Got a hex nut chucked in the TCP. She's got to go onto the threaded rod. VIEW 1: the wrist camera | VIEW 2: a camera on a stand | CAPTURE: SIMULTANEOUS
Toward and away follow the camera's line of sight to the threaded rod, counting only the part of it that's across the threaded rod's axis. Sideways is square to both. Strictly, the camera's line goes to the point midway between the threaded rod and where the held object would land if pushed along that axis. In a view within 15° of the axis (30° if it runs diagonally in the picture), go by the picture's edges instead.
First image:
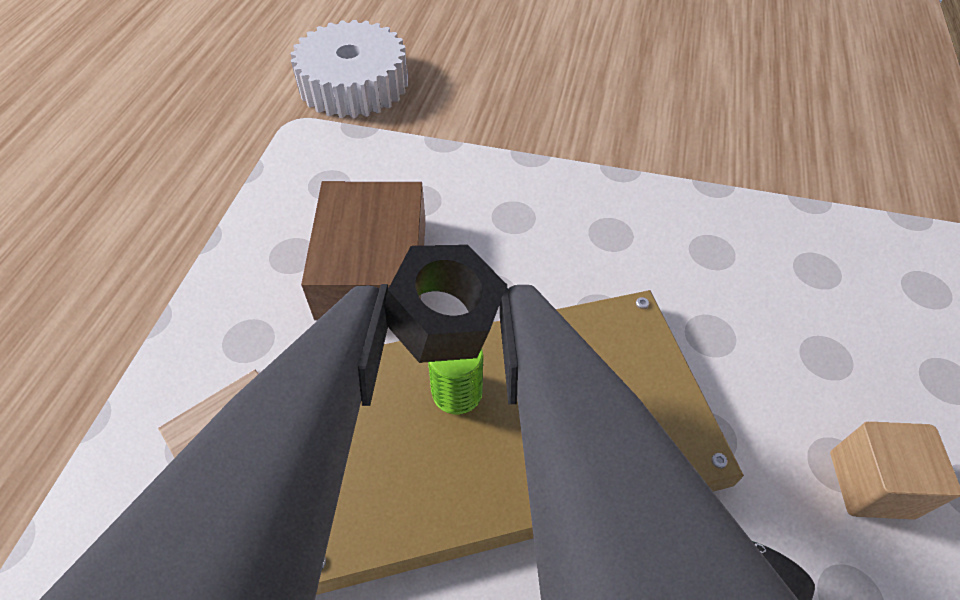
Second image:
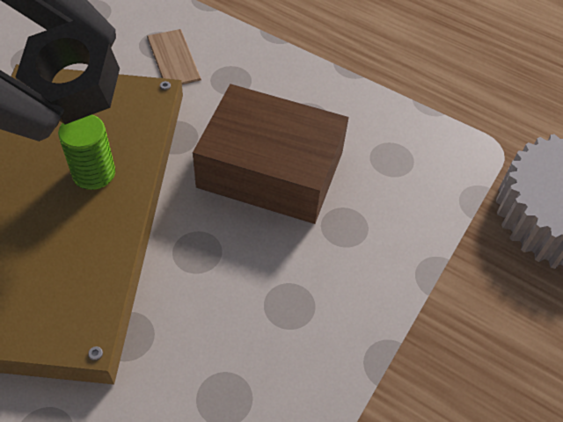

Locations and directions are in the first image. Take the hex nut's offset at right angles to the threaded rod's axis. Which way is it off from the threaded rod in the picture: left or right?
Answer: Left
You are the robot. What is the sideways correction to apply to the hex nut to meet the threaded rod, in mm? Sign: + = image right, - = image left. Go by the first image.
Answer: +3.8 mm
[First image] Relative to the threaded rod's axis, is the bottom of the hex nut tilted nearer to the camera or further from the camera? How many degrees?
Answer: further, 1 degree
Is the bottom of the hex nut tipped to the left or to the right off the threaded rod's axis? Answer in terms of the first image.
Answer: left
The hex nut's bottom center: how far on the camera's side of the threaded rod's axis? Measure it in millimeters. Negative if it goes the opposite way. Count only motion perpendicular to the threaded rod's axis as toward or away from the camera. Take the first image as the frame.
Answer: -0.3
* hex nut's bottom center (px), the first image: [439, 317]
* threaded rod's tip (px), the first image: [455, 352]
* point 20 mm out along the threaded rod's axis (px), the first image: [453, 312]
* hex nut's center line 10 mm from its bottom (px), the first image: [446, 295]
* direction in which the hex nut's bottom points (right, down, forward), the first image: [-0.23, 0.56, 0.79]
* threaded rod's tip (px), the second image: [81, 129]
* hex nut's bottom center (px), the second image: [76, 85]
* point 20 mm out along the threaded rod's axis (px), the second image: [68, 87]
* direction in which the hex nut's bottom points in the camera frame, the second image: [0.03, 0.39, 0.92]
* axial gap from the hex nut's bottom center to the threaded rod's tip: 17.4 mm
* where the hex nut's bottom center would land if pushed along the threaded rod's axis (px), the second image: [86, 121]
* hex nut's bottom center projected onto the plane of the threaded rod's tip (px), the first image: [441, 352]
